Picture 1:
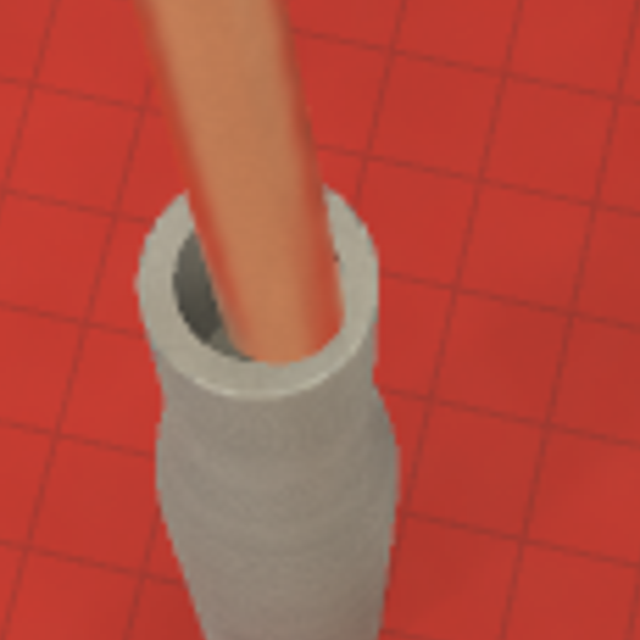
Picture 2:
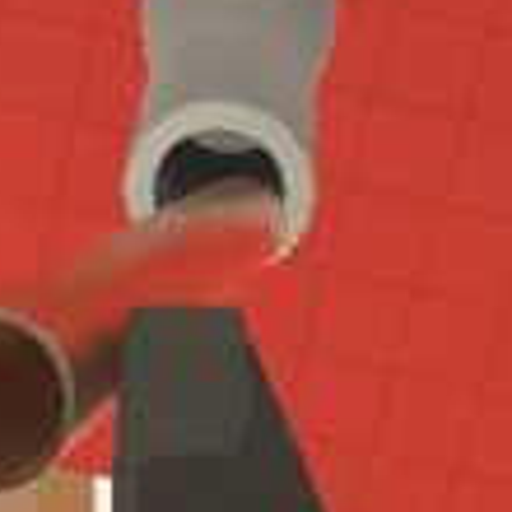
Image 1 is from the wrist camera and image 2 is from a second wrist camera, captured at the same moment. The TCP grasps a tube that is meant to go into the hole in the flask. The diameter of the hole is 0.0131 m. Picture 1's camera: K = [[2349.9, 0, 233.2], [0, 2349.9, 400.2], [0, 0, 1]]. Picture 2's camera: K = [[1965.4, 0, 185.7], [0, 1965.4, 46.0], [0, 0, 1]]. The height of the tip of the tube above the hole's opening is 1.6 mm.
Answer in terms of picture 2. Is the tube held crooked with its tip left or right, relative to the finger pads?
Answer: right
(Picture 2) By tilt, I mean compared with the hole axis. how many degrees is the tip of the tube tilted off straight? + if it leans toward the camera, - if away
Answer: -15°
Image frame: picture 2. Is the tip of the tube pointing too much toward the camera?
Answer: No
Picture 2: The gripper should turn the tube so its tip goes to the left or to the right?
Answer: So the tip goes to the left.
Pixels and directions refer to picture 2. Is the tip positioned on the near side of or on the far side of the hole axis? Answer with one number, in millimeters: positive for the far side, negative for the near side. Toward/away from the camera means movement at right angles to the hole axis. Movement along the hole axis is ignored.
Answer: 2.7
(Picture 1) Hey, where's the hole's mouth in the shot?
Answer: (257, 280)
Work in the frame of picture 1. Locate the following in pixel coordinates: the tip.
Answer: (283, 310)
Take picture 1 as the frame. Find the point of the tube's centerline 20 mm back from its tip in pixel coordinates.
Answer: (246, 154)
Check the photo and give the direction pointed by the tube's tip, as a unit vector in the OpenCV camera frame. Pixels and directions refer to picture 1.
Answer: [0.15, 0.50, 0.85]
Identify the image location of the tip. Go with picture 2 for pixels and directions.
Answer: (238, 225)
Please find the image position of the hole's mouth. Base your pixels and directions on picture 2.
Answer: (218, 191)
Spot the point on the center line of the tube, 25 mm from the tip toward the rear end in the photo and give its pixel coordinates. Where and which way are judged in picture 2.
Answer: (197, 253)
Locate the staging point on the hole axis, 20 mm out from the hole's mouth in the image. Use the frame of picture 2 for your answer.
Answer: (209, 272)
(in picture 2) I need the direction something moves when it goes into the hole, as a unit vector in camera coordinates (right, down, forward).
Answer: [0.06, -0.28, 0.96]
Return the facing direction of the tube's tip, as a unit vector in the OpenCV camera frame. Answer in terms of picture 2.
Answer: [0.17, -0.01, 0.99]
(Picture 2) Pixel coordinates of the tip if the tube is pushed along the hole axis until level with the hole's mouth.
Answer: (239, 219)
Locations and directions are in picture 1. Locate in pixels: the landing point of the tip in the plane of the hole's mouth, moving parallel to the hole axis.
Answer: (283, 315)
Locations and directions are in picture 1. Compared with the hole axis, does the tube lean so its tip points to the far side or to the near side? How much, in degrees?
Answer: 17 degrees to the near side
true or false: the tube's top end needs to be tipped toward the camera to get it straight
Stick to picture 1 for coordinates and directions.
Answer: true
